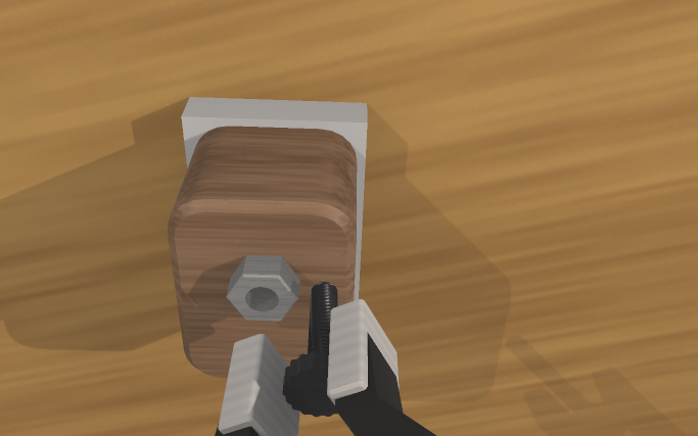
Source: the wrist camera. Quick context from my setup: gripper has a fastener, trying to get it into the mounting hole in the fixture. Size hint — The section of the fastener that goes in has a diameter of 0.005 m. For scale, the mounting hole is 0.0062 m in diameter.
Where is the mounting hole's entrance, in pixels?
[262, 299]
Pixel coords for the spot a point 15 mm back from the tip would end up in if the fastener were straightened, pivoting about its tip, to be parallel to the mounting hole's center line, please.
[320, 352]
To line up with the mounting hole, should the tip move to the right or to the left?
left
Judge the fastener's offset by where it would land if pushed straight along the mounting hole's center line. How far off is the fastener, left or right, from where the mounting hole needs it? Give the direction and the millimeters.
11.1 mm right
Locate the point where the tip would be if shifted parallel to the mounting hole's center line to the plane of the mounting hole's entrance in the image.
[324, 290]
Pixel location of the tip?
[324, 291]
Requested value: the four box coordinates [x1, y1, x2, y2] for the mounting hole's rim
[245, 287, 278, 311]
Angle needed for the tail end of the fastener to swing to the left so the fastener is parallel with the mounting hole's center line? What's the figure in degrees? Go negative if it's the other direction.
1.1
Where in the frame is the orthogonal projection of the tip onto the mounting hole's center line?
[261, 300]
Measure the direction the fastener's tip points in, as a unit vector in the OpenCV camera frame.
[-0.02, -0.58, 0.81]
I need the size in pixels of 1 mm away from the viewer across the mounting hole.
4.0
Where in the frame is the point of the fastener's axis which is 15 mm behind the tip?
[322, 353]
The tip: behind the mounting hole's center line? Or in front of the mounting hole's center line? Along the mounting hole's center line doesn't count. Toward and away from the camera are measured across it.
in front
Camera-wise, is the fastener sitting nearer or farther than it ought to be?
nearer
